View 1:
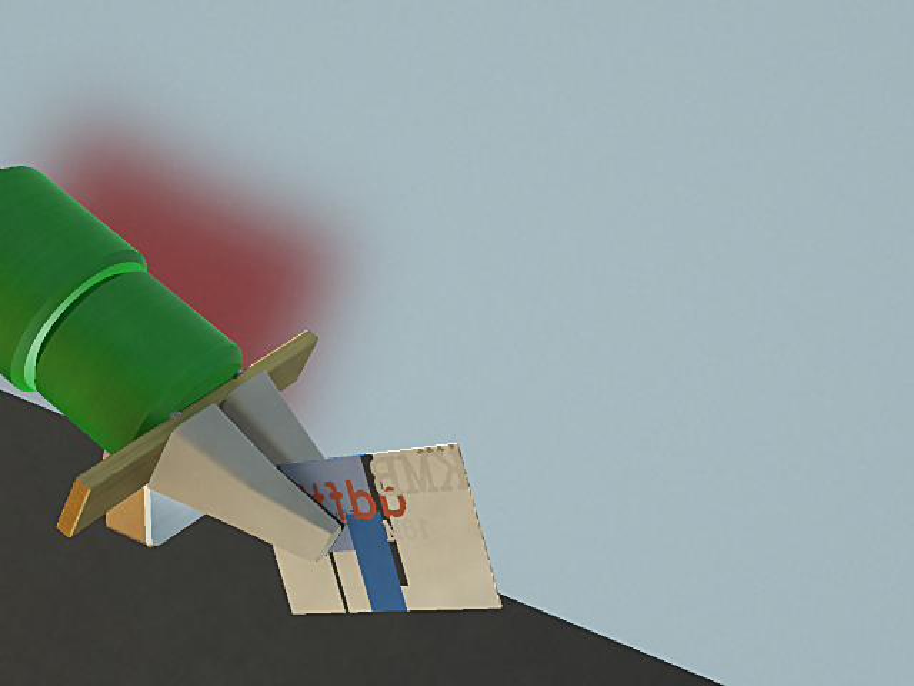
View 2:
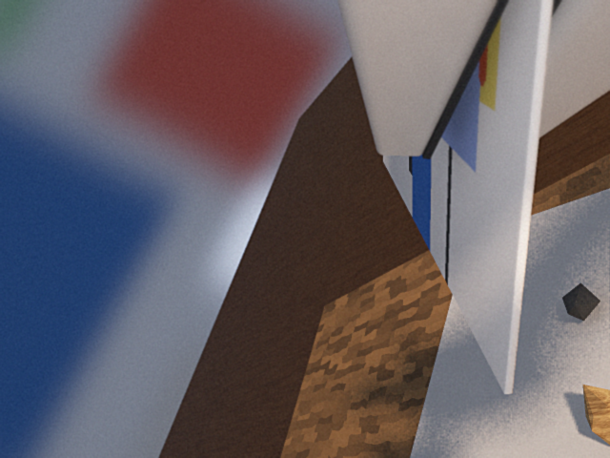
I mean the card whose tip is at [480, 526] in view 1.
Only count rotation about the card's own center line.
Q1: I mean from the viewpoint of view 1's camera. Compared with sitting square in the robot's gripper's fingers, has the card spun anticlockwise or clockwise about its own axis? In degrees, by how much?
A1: 7° clockwise

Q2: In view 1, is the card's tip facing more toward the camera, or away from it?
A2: toward

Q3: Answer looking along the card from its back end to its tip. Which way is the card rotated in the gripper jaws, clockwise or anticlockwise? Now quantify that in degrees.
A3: 7° anticlockwise
